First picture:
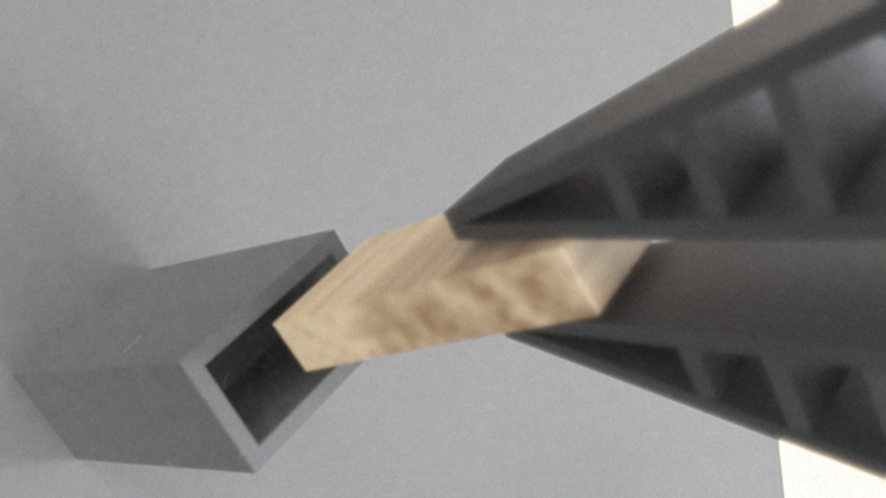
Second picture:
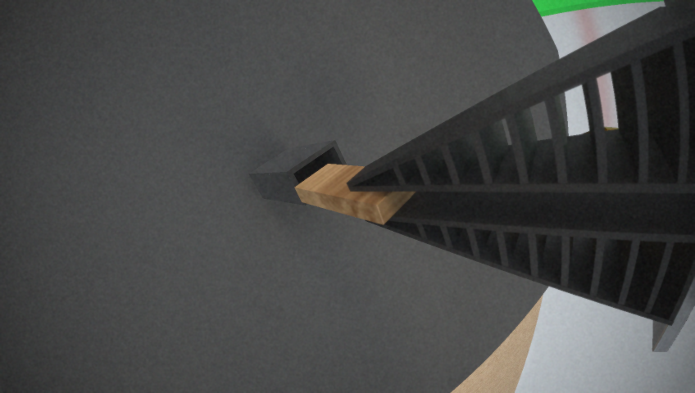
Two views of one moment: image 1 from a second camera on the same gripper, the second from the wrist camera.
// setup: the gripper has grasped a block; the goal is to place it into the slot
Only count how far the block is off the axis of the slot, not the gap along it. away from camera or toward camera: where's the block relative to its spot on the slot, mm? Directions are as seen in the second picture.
toward camera, 4.6 mm
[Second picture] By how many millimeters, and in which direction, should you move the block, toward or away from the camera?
4.6 mm away from the camera
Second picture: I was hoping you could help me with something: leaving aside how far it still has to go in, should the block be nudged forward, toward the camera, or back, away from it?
back
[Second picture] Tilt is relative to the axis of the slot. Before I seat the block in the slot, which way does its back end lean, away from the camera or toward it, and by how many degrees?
Away from the camera, by 2.2 degrees.
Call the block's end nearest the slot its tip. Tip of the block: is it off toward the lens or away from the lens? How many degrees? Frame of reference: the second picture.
Toward the lens, 2.2°
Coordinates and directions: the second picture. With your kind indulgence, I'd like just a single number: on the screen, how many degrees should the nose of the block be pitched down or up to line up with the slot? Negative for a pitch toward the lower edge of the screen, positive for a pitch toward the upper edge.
-4.8°
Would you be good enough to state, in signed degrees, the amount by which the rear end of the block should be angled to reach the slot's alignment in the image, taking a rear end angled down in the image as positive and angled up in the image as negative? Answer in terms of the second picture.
-4.8°
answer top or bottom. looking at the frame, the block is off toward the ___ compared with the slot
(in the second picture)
bottom
